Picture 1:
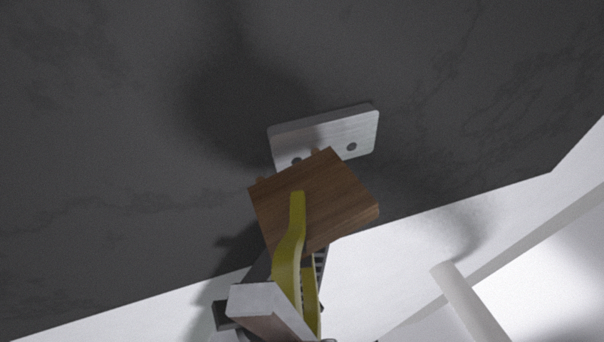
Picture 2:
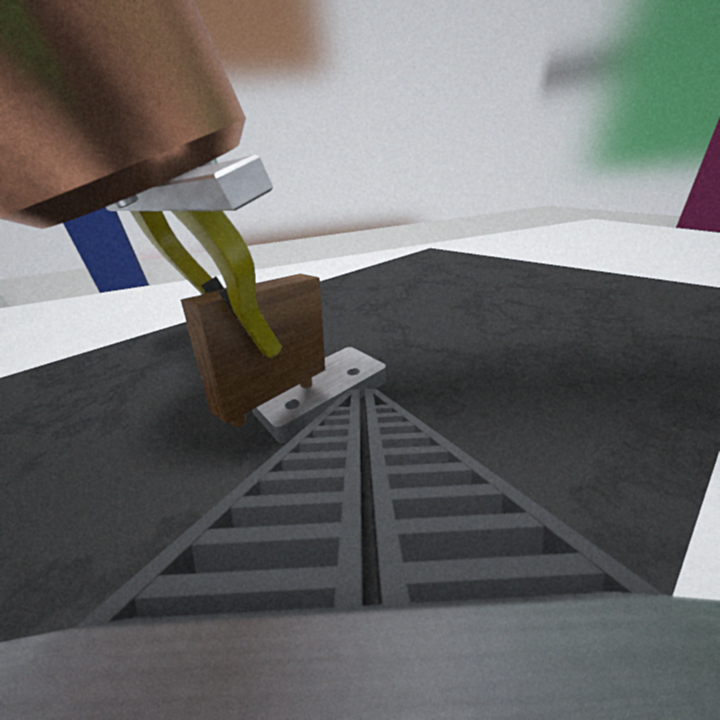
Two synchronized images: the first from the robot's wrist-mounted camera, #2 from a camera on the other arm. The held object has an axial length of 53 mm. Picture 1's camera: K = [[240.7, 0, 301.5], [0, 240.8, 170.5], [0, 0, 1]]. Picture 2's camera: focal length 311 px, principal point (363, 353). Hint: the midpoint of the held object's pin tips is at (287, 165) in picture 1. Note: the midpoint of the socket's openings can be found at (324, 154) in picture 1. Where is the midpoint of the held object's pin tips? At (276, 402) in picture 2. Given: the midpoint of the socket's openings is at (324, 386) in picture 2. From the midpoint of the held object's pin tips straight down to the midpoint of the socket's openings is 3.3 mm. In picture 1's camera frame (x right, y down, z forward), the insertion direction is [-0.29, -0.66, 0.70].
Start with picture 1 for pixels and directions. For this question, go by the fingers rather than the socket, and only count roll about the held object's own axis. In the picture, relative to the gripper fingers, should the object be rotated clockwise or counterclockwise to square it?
It should be rotated clockwise.

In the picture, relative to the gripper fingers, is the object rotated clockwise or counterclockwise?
It's rotated counterclockwise.

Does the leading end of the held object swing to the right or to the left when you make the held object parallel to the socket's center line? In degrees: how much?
6 degrees right

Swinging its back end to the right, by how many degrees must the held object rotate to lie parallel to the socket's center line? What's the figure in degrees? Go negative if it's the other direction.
-6

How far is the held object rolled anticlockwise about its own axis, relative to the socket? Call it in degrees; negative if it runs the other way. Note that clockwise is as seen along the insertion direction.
11

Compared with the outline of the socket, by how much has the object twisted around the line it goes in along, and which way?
Anticlockwise, 11°.

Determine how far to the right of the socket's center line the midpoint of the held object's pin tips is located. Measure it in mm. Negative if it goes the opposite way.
-23

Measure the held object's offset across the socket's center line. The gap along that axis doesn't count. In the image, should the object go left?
No
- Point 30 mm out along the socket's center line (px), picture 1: (344, 188)
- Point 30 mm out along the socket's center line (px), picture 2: (315, 332)
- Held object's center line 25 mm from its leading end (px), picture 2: (268, 353)
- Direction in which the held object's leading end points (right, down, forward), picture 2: [0.00, 0.90, 0.44]
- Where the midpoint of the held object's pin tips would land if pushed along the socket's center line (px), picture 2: (277, 408)
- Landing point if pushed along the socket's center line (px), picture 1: (286, 161)

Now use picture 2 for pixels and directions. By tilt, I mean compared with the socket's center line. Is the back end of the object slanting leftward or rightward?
It slants rightward.

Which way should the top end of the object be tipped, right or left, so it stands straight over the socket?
It should be tipped left.
